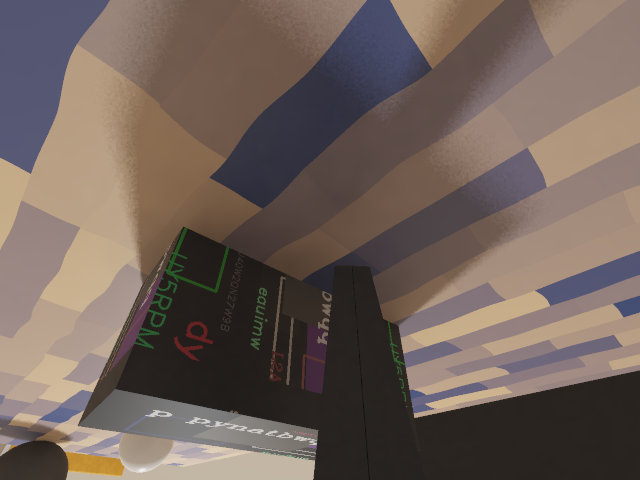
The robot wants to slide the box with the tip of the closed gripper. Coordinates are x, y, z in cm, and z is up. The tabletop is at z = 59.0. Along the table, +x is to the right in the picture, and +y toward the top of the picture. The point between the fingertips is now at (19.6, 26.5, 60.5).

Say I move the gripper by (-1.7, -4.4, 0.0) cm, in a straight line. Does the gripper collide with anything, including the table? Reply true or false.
true

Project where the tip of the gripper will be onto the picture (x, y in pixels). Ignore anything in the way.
(302, 336)
